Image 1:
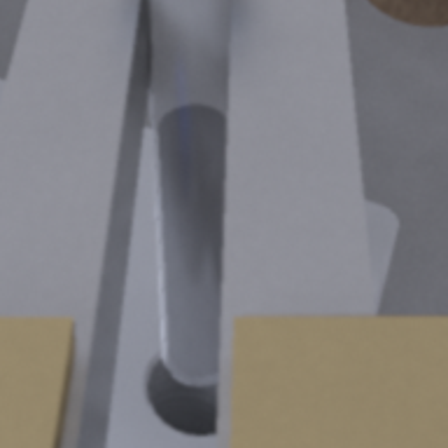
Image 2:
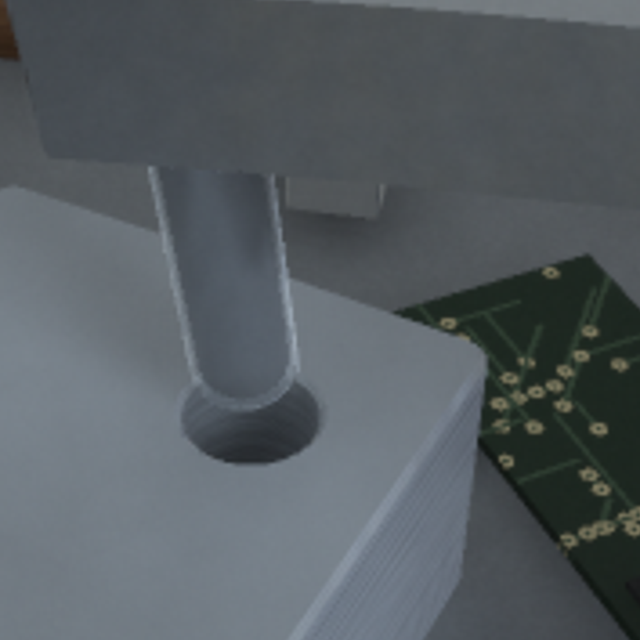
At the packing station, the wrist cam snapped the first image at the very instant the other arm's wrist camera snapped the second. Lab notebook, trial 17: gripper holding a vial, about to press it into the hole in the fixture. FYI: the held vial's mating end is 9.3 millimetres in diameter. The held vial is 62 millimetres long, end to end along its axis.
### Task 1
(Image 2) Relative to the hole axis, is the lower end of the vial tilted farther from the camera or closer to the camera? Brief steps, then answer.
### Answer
If it were straight, the vial would be seen about 48° from end-on
It's seen about 40° from end-on
Its rear end leans 48 - 40 = 8° closer to the camera, so its lower end points farther from the camera
Answer: farther

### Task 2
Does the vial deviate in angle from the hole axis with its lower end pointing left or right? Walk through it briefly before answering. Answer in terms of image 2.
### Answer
Lower end at [245, 372]
20 mm back along its center line: [217, 208]
If it were straight, that would be at [246, 183]
The difference has a component of 28.7 px left
At about 12.8 px/mm, that's 28.7 / 12.8 = 2.2 mm
Its rear end leans asin(2.2 / 20) = 6° that way, so its lower end points right
Answer: right

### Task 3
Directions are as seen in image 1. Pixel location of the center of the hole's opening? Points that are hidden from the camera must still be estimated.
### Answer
[197, 386]

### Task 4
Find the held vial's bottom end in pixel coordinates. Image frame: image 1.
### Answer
[201, 357]

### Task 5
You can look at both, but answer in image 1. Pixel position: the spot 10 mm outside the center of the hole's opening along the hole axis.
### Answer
[209, 330]

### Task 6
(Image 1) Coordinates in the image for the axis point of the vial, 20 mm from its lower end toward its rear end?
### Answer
[196, 228]

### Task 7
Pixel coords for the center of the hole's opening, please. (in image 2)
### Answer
[250, 411]

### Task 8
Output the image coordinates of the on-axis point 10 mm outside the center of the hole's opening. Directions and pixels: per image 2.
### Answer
[251, 324]

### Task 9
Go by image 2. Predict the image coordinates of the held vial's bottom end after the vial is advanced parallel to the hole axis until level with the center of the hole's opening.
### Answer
[245, 412]

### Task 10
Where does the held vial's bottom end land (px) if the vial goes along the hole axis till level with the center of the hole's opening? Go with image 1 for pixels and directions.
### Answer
[195, 383]
